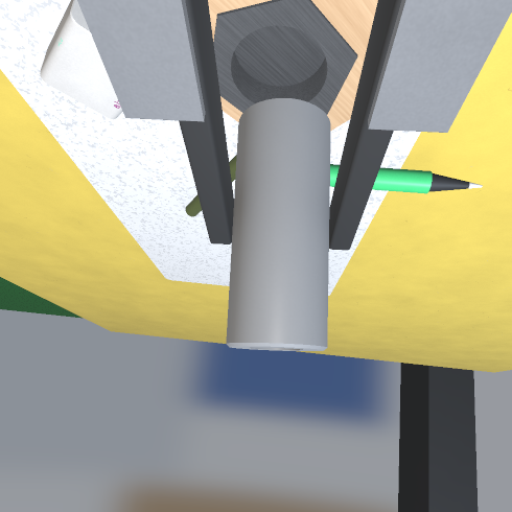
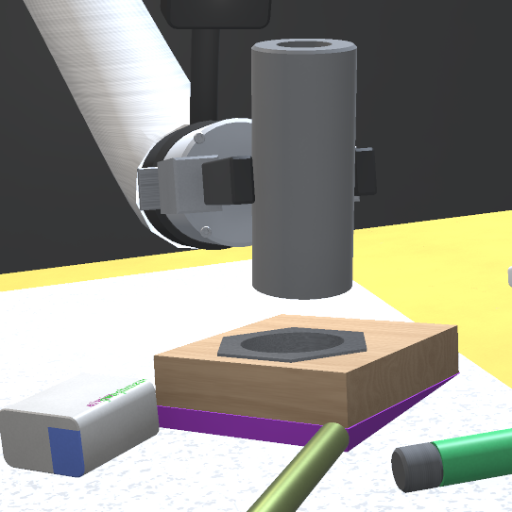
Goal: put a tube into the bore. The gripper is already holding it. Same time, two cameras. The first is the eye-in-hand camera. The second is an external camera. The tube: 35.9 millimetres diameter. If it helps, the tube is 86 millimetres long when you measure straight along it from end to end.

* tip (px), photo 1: (284,128)
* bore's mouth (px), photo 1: (278,72)
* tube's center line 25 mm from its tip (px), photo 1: (282,188)
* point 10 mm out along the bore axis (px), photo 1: (277,92)
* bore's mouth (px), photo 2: (292,342)
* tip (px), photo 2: (302,284)
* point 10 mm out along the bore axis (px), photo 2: (291,315)
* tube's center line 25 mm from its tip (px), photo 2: (302,216)
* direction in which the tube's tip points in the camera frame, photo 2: [0.02, 0.96, 0.29]
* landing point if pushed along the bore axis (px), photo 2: (304,344)
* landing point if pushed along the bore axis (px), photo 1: (286,84)

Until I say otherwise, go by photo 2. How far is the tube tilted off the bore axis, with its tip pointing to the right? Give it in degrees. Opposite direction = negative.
-2.7

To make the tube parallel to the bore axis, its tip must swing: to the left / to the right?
right

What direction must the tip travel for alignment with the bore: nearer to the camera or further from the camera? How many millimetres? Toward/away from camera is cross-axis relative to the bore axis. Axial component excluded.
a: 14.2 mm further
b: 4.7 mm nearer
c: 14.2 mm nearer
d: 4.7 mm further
d

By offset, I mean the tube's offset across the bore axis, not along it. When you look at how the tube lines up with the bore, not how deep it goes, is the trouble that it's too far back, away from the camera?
No

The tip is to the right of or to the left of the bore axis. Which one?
right

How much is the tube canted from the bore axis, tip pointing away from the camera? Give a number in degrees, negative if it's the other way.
9.0

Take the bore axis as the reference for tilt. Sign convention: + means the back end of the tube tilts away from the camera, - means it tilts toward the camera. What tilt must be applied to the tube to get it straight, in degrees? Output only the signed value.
+9.0

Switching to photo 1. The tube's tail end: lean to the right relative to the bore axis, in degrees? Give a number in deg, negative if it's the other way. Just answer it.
0.6

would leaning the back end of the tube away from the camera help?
no

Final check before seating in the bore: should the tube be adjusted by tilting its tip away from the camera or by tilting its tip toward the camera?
It should be adjusted by tilting its tip 9.3° away from the camera.

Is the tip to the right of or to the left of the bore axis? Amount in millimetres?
3.3 mm right
